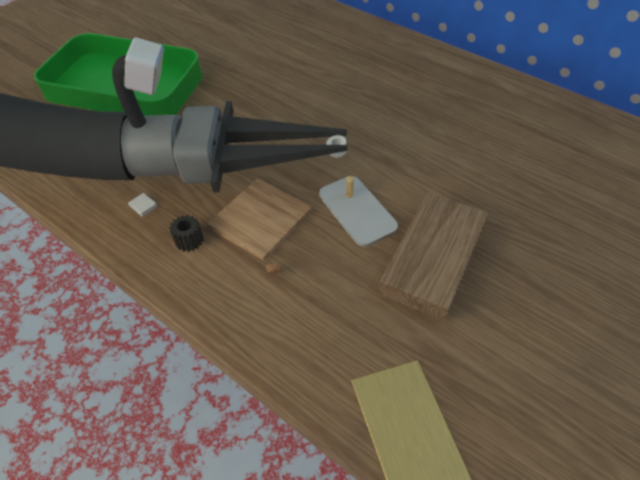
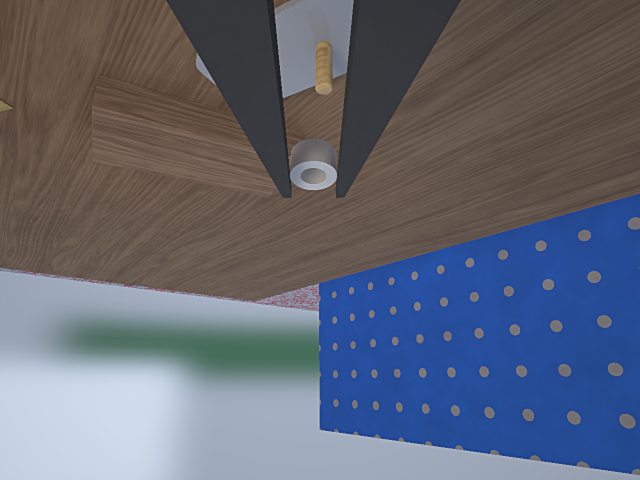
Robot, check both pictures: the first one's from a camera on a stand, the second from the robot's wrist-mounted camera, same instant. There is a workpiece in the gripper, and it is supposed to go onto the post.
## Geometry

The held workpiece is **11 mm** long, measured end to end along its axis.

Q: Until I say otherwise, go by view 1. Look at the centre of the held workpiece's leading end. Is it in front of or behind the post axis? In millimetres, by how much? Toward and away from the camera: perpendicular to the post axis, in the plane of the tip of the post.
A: 5.4 mm in front
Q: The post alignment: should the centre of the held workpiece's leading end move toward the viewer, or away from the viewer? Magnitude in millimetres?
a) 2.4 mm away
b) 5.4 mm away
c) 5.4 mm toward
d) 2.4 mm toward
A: b
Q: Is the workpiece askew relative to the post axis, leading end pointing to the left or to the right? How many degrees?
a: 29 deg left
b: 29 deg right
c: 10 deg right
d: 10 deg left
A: c
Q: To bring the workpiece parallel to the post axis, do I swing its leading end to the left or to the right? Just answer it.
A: left
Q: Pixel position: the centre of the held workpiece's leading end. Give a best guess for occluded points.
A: (338, 150)
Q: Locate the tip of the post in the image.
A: (350, 178)
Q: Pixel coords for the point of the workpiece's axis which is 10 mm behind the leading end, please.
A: (336, 142)
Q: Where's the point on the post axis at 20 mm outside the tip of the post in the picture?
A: (350, 164)
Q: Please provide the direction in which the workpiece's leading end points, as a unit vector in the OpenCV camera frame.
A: [0.16, 0.61, 0.78]
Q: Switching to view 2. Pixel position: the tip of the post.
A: (324, 89)
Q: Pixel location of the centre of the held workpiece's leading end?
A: (313, 154)
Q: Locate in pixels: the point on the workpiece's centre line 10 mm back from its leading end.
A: (313, 174)
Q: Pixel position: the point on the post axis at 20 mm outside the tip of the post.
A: (324, 126)
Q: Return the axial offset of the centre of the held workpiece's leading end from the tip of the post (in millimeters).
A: 41.5
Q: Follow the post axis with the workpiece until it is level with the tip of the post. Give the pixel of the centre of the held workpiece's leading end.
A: (313, 69)
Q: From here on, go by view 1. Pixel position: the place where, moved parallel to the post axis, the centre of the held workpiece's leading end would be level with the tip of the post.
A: (337, 182)
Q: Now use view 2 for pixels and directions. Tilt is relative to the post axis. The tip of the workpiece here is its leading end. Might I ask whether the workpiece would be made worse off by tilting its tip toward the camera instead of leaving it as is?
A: No
